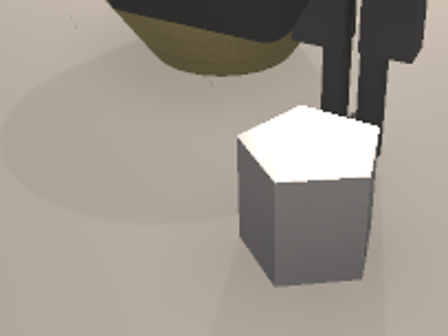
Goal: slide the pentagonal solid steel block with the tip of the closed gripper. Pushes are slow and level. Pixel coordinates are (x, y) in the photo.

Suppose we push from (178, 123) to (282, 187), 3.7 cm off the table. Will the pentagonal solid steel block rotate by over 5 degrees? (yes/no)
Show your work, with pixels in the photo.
In the photo, it goes mostly right.
The center of mass is at (310, 196). Projected to the push's height, it's at (312, 160).
The push's line passes below the center of mass.
Pushing right, below the center of mass, turns it counterclockwise.
Answer: yes
